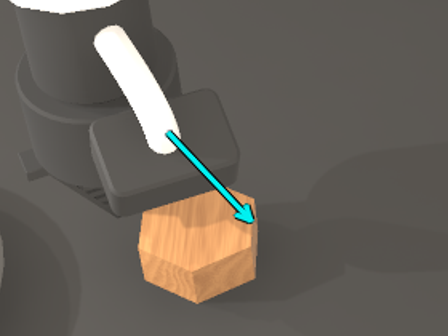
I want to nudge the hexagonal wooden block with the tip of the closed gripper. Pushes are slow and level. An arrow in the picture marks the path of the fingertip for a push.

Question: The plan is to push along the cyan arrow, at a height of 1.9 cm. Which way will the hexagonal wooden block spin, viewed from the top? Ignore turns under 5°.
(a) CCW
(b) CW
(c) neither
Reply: b
